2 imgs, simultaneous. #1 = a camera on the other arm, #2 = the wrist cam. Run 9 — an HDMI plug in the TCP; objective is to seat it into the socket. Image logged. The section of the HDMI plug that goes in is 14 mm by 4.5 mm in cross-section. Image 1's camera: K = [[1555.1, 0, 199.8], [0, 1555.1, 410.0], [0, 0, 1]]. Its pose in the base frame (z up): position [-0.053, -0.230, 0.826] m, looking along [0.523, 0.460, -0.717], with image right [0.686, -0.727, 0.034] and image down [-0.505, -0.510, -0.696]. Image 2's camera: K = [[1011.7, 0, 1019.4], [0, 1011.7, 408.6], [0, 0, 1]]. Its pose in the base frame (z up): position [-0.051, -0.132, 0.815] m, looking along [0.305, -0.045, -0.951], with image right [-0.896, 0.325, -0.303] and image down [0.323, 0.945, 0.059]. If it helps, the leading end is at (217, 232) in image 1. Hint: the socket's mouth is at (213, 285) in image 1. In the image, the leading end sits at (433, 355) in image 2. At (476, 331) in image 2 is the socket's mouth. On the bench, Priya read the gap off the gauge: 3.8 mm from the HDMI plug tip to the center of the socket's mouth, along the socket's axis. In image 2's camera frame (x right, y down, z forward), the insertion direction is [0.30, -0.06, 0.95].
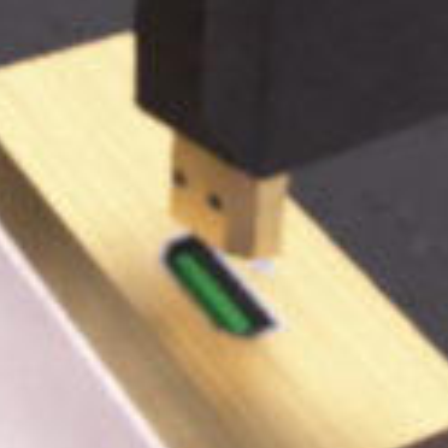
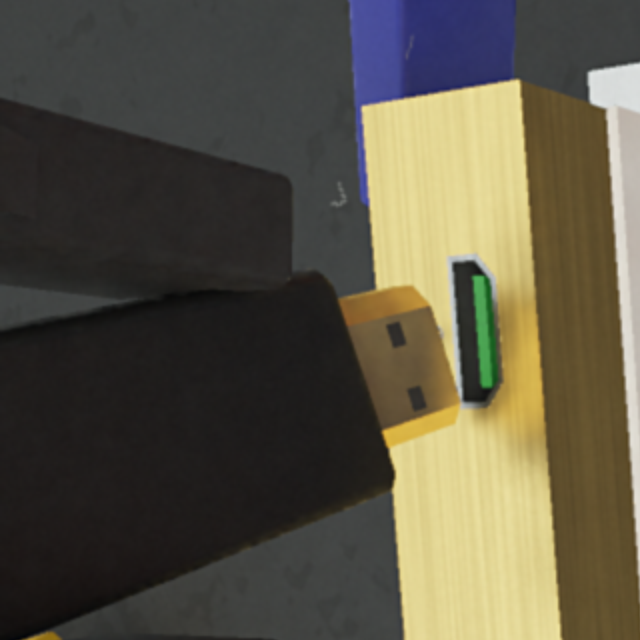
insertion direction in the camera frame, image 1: [-0.03, 0.70, 0.72]
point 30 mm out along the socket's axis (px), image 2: (138, 325)
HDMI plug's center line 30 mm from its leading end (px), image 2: (53, 467)
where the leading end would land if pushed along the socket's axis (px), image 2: (465, 354)
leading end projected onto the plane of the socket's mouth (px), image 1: (215, 265)

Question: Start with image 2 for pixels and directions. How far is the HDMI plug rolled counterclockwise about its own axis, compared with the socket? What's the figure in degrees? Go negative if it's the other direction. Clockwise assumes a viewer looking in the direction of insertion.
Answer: -1

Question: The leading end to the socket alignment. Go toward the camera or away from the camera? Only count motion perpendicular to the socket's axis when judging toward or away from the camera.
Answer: toward

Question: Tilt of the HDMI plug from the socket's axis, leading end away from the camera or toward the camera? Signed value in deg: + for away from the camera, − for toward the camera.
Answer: -8

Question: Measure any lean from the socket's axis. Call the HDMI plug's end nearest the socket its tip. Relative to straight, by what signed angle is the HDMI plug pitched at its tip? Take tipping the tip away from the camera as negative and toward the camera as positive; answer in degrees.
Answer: +8°

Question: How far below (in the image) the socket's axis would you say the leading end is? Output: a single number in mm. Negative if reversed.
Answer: +2

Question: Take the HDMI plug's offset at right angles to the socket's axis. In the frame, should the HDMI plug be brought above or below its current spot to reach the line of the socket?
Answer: Above

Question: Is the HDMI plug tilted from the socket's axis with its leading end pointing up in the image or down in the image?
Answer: up

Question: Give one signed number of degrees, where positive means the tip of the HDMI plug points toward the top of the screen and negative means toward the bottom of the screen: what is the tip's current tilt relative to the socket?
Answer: 15

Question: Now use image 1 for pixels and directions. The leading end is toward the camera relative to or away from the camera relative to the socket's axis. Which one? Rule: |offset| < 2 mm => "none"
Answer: away
